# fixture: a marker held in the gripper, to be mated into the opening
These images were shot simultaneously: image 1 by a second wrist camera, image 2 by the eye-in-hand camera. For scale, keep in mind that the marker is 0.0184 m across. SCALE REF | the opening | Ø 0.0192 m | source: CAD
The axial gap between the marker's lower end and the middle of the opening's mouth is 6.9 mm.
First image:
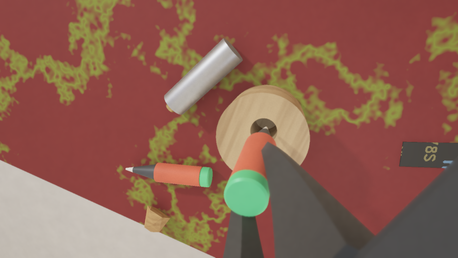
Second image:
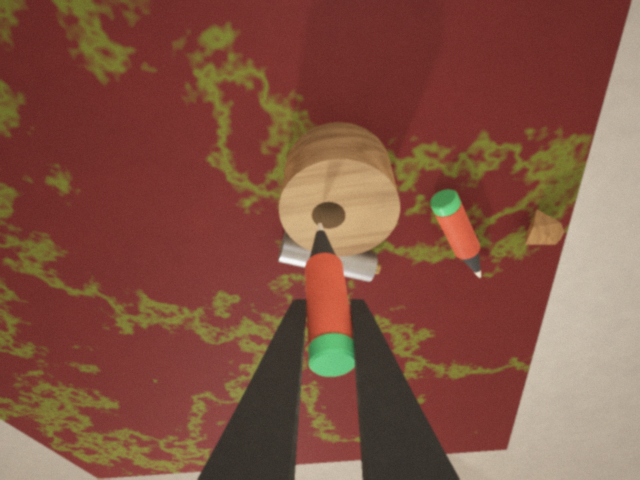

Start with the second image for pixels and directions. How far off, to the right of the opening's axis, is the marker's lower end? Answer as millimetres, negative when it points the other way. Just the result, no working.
-5
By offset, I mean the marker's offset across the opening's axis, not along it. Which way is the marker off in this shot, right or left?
It's off to the left.
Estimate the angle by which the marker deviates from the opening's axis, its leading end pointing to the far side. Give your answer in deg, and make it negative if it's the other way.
0
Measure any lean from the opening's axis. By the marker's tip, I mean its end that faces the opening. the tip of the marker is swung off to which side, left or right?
left
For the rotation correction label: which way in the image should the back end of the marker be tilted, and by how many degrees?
Left, 4°
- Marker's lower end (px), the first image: (266, 127)
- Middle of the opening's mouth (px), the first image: (263, 131)
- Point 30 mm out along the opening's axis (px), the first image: (260, 145)
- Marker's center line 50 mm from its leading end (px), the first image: (256, 160)
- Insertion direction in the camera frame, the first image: [0.19, -0.29, 0.94]
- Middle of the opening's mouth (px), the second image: (328, 215)
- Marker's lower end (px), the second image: (319, 224)
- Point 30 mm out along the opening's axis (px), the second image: (328, 251)
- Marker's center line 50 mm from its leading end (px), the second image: (326, 293)
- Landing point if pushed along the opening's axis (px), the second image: (319, 216)
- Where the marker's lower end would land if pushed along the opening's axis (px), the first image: (266, 125)
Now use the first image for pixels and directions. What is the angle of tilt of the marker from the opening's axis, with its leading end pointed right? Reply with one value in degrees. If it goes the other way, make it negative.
1
